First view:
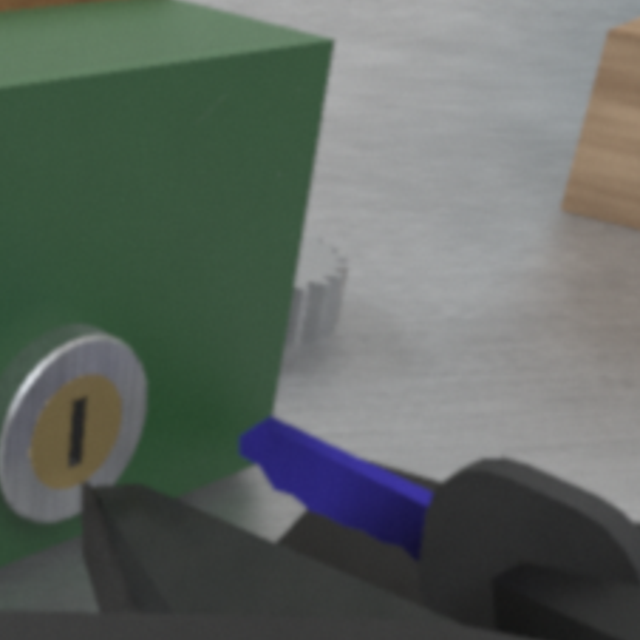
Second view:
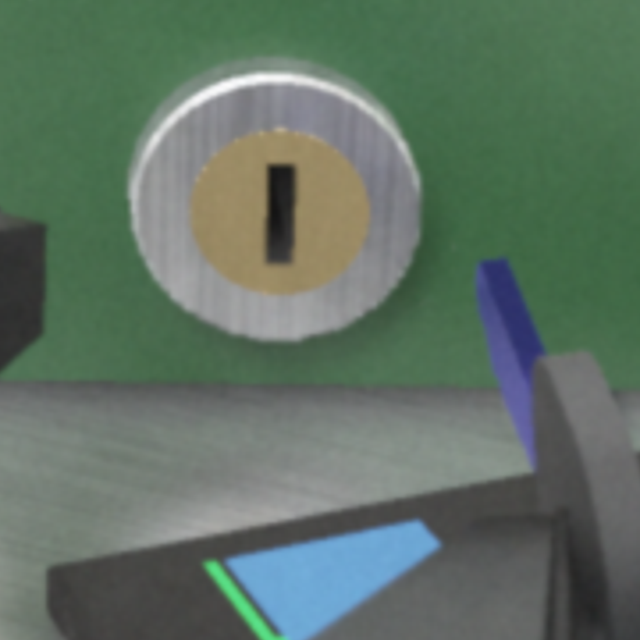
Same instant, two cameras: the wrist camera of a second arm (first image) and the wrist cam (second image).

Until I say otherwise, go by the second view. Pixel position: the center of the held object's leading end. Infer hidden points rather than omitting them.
[490, 293]
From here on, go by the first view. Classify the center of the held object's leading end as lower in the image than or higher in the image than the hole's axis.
higher
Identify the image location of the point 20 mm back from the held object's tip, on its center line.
[377, 508]
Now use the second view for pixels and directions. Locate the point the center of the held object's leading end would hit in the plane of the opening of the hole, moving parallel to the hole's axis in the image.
[462, 221]
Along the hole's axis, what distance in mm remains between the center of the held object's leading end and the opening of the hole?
13.6 mm
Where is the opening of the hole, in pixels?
[280, 214]
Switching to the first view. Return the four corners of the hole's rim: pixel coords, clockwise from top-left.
[72, 400], [87, 395], [81, 463], [67, 469]
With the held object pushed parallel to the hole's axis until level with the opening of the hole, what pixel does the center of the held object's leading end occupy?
[167, 401]
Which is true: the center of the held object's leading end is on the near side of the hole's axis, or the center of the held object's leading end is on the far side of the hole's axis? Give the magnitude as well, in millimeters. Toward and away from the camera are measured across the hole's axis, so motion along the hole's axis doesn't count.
12.9 mm to the far side
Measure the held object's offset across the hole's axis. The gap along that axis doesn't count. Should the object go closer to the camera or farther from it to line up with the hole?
Closer
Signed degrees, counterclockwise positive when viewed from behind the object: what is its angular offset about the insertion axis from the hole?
+10.1
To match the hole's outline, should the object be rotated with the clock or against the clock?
with
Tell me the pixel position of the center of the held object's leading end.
[246, 441]
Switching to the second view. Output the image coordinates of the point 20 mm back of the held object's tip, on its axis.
[537, 414]
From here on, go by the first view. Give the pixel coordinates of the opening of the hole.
[77, 432]
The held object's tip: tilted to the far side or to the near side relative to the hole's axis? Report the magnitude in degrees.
0.3° to the far side
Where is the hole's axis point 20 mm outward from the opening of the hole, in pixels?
[195, 499]
